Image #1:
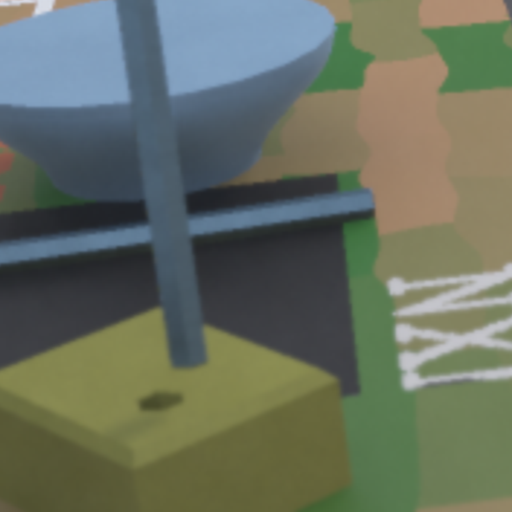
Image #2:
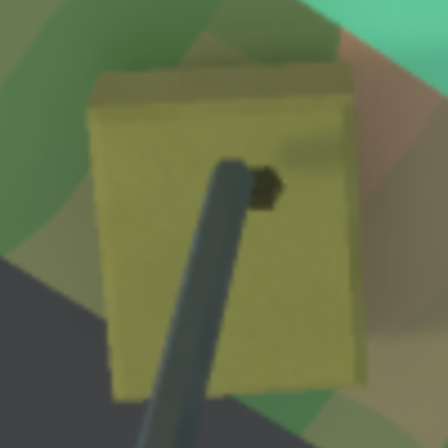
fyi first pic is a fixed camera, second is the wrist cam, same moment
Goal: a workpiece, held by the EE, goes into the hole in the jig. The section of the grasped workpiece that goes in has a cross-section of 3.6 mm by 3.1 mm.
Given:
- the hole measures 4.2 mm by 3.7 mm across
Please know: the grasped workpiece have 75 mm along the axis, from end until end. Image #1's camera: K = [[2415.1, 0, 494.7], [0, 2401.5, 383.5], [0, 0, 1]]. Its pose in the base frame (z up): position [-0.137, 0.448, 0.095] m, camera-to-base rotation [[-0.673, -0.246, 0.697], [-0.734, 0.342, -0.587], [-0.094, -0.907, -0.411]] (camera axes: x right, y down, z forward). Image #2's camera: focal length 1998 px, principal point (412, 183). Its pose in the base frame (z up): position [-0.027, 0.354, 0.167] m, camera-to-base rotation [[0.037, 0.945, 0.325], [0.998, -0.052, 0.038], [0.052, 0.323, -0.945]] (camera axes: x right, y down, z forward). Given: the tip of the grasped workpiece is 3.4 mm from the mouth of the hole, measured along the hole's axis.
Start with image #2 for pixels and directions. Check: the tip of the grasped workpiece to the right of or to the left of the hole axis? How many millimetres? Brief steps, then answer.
Leading end at (232, 175), hole at (260, 188)
Gap along the axis ≈ 3.4 mm
Pushed straight in, it lands at (233, 161)
Its miss has a component of 28.2 px left
Scale that way ≈ 12.24 px/mm
Offset = 28.2 / 12.24 = 2.3 mm
So: left, 2.3 mm

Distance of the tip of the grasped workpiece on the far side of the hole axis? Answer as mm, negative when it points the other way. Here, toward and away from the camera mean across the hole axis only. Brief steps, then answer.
Image #2: leading end at (232, 175), hole at (260, 188)
Image #1: leading end at (189, 363), hole at (159, 400)
Let g be the gap along the axis, d the offset away from image #2's camera, and s the offset to the right in image #2
s ≈ -2.3 mm
In image #2 it looks -1.0 mm out along the axis: 0.33 g + 0.95 d + 0.02 s = -1.0
In image #1 it looks 2.7 mm out along the axis: 0.92 g + 0.37 d - 0.16 s = 2.7
Solving: g = 3.4 mm, d = -2.2 mm
So: -2.2

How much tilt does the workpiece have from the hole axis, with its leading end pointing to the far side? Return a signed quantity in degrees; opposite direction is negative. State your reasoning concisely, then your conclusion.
Leading end at (232, 175)
30 mm back along its center line: (187, 360)
If it were straight, that would be at (217, 320)
The difference has a component of 43.8 px to the far side
At about 13.91 px/mm, that's 43.8 / 13.91 = 3.1 mm
Its rear end leans asin(3.1 / 30) = 6° that way, so its leading end points to the near side
So: -6
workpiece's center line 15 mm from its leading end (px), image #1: (163, 192)
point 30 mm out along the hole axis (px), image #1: (103, 65)
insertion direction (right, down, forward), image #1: [0.09, 0.91, 0.41]
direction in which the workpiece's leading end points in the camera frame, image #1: [0.10, 0.95, 0.30]
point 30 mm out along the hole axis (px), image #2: (251, 332)
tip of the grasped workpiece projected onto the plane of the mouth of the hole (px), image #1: (195, 400)

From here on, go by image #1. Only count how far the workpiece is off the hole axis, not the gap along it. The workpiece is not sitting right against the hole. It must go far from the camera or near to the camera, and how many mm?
Far from the camera, by 1.0 mm.

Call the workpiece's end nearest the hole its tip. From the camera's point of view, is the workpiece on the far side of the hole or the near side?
The near side
